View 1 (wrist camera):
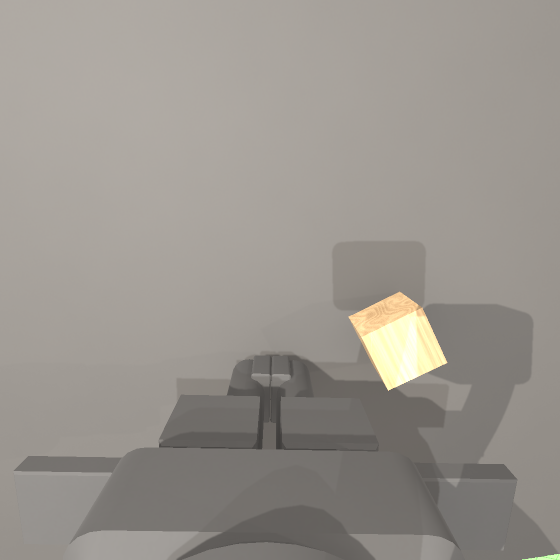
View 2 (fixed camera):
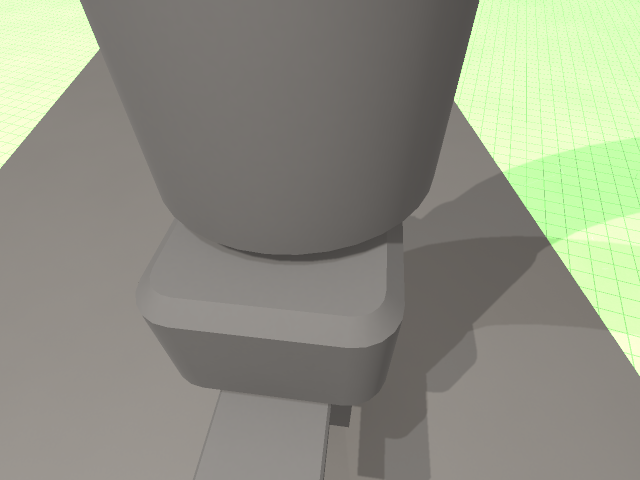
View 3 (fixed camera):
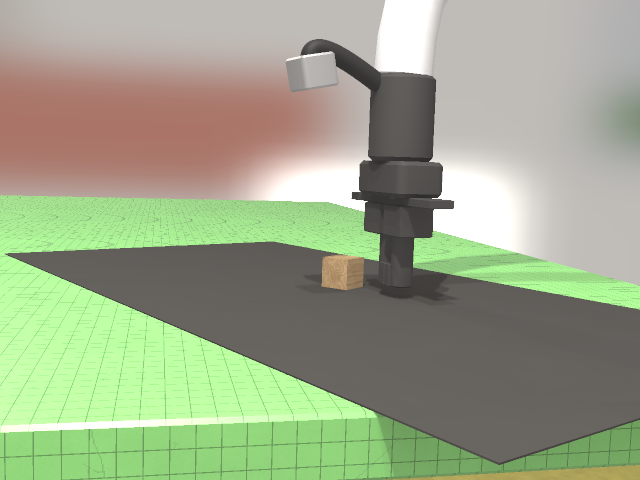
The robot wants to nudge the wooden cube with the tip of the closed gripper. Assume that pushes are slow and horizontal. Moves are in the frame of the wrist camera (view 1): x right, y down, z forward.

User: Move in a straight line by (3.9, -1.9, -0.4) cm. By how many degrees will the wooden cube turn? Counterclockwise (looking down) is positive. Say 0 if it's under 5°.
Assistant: -16

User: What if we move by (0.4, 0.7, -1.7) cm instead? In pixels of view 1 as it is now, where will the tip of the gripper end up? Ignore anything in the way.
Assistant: (281, 407)
